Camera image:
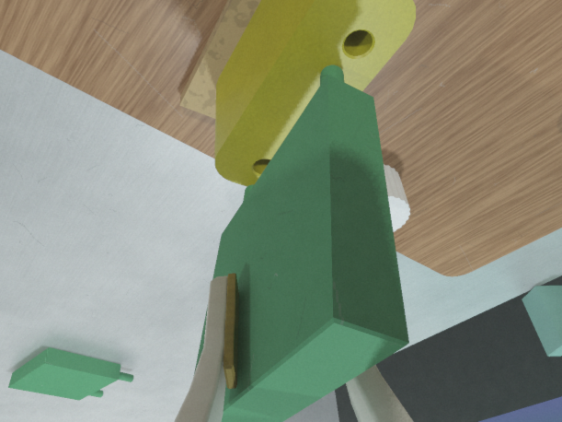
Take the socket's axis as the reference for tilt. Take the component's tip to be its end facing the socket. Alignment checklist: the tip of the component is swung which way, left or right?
right
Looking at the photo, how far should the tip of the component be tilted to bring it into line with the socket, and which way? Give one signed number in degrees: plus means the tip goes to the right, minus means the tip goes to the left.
-7°
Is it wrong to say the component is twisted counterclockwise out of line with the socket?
No
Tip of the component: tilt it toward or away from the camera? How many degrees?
Toward, 6°
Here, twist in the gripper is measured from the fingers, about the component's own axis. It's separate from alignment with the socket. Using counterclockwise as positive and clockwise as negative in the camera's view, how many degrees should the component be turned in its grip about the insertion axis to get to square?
+29°
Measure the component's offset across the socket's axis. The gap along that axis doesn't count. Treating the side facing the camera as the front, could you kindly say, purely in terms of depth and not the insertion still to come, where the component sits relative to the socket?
Behind it
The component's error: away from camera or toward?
Away from the camera.
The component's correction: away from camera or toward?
Toward the camera.
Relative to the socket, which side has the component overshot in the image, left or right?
Left
